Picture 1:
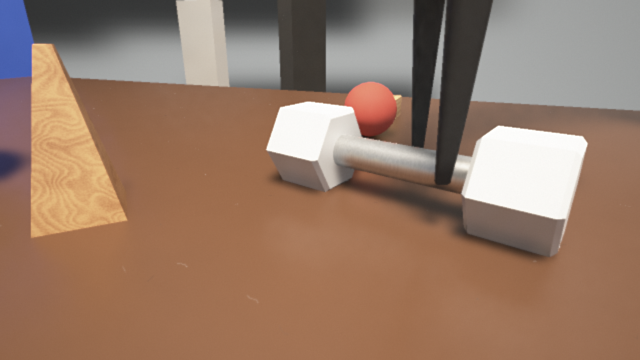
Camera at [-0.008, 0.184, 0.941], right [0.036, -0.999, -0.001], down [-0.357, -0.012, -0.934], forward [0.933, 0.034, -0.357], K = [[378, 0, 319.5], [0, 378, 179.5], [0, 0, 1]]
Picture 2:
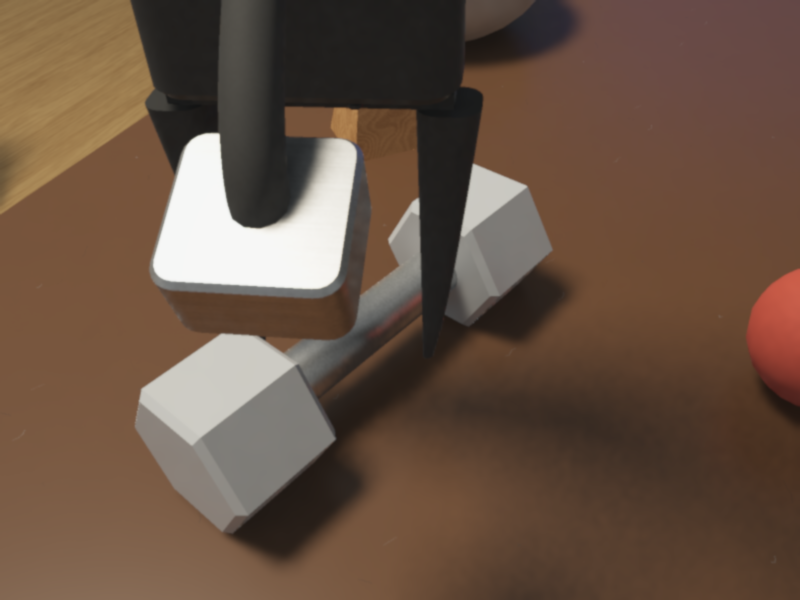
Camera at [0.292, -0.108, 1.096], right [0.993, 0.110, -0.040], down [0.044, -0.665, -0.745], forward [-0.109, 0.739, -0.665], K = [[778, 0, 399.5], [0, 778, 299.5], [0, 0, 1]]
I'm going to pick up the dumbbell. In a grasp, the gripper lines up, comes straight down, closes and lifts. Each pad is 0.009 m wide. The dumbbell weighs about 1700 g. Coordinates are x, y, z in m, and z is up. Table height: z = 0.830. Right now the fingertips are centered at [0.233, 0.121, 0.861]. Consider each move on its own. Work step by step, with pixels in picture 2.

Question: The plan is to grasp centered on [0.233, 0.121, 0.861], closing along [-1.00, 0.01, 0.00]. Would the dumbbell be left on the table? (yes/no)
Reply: Open fingertips: [264, 342] and [423, 352]
Their height above the table: 0.031 m
Way in: clear.
The fingers overlap it by 0.011 m from their tips.
They meet a corner or a slope.
That's too steep for friction to hold.
Answer: yes

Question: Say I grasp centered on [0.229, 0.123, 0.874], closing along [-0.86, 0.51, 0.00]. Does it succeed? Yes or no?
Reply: Open fingertips: [271, 291] and [396, 356]
Their height above the table: 0.044 m
Way in: clear.
Between the pads: nothing. They close 0.003 m short of it.
Answer: No
